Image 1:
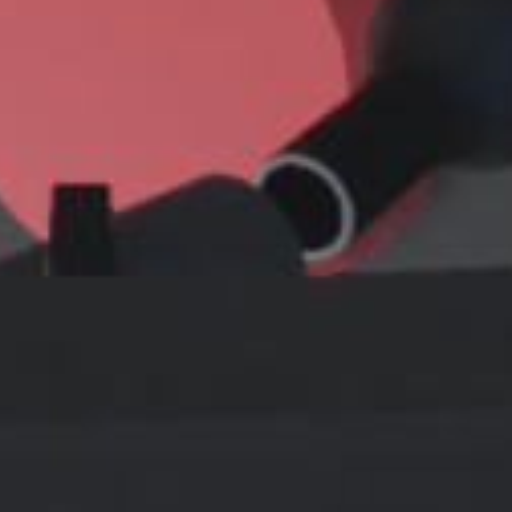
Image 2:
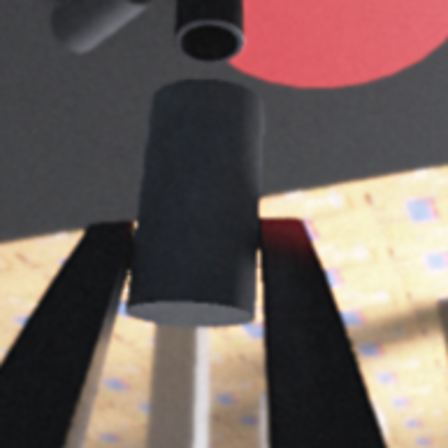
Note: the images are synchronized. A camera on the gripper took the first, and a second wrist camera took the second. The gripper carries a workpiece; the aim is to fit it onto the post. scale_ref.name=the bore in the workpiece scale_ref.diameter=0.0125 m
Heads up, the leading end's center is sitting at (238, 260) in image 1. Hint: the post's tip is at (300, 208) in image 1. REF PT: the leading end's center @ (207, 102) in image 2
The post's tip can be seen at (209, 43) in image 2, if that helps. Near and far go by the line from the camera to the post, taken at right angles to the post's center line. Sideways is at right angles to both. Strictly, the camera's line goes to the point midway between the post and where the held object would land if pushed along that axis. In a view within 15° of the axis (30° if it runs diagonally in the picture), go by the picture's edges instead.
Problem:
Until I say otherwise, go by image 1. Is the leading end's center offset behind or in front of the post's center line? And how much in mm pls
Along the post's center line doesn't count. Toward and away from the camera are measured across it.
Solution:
0 mm
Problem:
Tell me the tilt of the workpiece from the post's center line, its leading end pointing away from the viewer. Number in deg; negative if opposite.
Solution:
-4
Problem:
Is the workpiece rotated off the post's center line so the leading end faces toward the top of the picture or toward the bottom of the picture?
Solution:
Down
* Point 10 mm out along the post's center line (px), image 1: (243, 254)
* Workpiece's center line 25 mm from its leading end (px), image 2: (193, 286)
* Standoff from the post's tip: 11 mm
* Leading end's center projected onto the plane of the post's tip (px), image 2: (209, 43)
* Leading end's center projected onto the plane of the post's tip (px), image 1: (301, 208)
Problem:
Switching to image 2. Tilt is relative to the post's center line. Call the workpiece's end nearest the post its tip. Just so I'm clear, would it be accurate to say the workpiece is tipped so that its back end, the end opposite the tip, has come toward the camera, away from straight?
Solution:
No
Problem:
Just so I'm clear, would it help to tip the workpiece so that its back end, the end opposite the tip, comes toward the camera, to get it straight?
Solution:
Yes
